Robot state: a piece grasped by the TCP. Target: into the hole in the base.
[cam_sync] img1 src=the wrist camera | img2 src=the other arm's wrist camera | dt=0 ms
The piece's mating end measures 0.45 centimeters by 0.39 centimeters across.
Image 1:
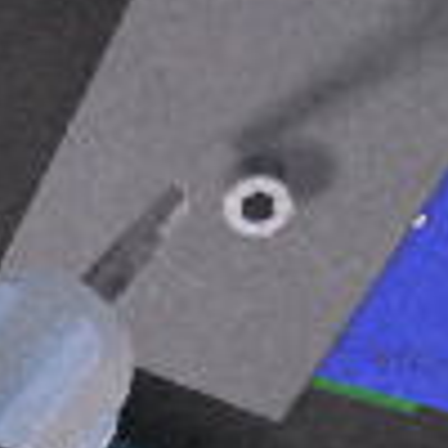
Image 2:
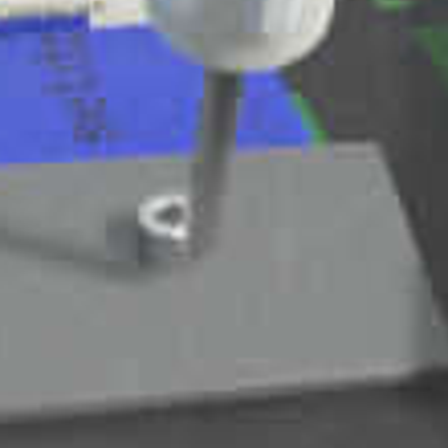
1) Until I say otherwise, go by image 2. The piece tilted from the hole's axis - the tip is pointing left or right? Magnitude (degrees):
4° left
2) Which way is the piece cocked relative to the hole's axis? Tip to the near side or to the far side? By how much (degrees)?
20° to the far side
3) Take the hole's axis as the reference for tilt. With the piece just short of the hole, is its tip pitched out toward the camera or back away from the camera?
Back away from the camera
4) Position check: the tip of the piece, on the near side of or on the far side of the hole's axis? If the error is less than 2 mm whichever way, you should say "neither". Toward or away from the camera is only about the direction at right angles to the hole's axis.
near side
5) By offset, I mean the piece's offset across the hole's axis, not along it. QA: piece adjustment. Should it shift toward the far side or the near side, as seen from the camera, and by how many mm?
Far side, 11.0 mm
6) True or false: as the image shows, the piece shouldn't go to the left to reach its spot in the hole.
False
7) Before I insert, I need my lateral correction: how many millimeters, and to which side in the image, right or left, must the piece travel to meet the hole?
3.5 mm, left
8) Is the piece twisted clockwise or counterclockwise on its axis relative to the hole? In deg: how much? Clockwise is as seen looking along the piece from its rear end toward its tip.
Can't tell exactly from this view: somewhere between 14° clockwise and 18° counterclockwise. I'd look again from closer, or from another side.
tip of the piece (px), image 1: [173, 202]
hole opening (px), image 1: [258, 208]
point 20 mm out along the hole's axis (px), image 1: [274, 287]
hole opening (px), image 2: [171, 212]
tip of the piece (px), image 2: [198, 243]
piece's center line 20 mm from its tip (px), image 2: [213, 152]
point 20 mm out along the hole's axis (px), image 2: [174, 83]
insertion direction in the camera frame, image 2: [-0.08, 0.86, 0.50]
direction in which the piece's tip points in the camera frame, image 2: [-0.16, 0.63, 0.76]
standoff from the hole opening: 3.8 mm
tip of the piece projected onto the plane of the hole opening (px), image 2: [197, 268]
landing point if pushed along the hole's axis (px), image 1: [172, 188]
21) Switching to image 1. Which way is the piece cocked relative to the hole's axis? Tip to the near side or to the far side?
far side
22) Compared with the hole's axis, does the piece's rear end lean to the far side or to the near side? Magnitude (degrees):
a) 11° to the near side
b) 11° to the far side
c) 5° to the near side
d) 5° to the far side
a
